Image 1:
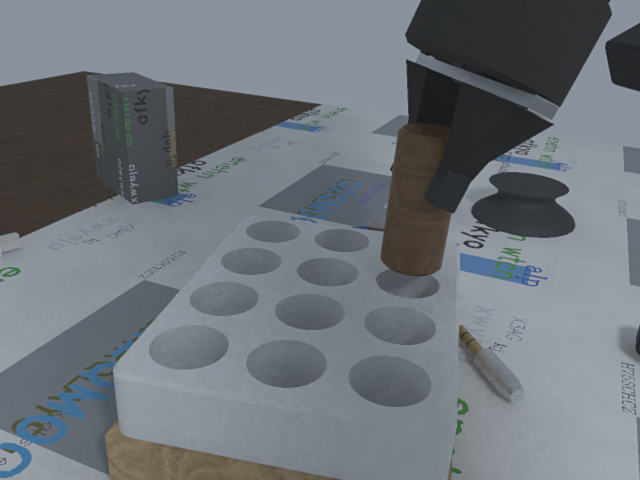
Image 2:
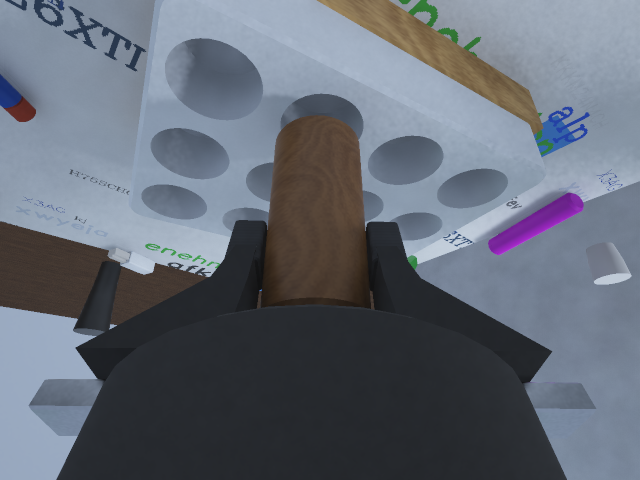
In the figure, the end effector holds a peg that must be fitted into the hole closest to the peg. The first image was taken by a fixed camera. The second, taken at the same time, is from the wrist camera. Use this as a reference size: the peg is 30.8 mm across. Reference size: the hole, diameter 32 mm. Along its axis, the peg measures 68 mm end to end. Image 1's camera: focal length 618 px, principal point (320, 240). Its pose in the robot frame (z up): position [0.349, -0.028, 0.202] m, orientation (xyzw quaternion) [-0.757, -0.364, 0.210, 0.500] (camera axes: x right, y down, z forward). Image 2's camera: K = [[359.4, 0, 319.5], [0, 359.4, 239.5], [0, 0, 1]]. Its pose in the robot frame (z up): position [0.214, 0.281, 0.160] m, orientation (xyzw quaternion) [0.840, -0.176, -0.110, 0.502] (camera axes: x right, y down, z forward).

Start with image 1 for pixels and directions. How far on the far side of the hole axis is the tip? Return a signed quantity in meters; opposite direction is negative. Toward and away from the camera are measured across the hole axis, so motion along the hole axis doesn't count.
0.0019
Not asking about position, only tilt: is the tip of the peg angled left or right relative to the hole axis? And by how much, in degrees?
left, 2°
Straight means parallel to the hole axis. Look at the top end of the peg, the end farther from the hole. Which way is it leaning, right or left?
Right
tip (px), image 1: (410, 263)
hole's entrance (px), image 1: (407, 282)
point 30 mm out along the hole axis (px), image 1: (414, 227)
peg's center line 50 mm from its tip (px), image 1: (426, 167)
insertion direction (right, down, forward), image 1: [-0.05, 0.91, 0.41]
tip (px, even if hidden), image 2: (317, 145)
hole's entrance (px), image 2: (321, 128)
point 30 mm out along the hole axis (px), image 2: (321, 192)
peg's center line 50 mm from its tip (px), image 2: (316, 266)
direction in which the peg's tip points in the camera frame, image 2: [0.00, -0.86, 0.51]
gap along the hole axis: 0.0096 m
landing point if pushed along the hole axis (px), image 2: (317, 126)
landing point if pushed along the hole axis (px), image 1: (408, 280)
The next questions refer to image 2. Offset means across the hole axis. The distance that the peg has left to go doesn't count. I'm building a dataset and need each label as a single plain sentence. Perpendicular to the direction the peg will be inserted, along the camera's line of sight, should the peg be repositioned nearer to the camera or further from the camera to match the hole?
It should be repositioned further from the camera.
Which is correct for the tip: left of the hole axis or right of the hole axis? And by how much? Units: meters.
left, 0.0016 m
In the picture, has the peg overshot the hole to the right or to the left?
It has overshot to the left.
